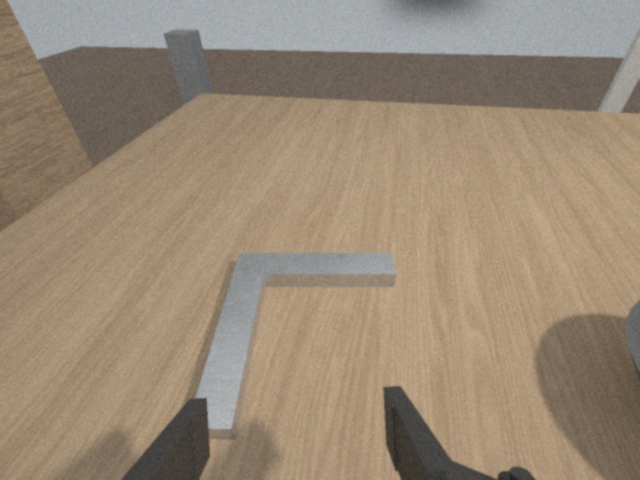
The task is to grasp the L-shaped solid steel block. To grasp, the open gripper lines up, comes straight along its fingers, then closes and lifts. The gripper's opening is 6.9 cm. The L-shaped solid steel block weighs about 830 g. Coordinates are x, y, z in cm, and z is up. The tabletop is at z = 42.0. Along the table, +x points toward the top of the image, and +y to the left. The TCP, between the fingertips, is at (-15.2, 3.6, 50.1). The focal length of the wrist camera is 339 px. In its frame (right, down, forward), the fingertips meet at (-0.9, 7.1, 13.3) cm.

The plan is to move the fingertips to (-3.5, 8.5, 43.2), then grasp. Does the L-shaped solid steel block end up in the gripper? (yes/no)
yes
